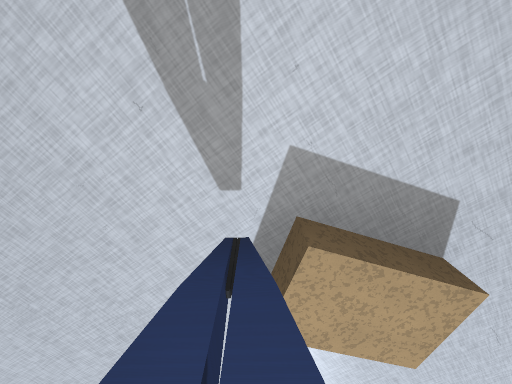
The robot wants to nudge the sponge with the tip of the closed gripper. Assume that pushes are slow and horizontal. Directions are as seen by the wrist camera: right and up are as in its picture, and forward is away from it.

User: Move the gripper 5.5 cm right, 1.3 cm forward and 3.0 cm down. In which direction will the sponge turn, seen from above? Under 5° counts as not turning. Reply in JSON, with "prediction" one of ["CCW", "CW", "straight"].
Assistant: {"prediction": "straight"}

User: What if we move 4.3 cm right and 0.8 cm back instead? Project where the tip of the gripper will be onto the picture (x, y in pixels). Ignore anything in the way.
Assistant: (328, 244)

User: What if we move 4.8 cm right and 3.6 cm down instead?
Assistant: (333, 312)

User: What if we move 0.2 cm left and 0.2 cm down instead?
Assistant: (233, 244)
